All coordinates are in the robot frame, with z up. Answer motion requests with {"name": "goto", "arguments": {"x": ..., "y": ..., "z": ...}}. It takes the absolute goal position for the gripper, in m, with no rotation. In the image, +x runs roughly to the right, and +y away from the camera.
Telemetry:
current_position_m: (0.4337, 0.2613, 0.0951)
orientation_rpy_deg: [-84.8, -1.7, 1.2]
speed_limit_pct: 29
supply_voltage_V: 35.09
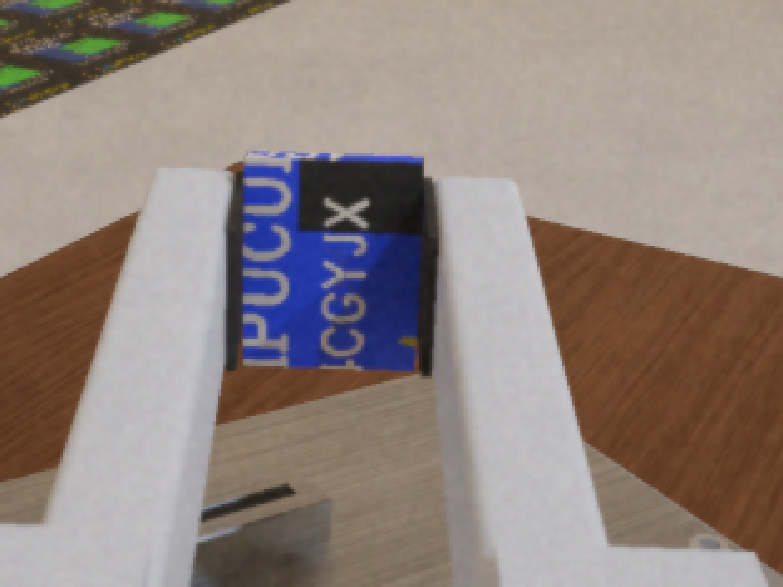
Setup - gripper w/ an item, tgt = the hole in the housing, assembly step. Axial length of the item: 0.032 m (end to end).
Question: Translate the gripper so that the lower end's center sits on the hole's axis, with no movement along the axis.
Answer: {"name": "goto", "arguments": {"x": 0.4198, "y": 0.2514, "z": 0.0951}}
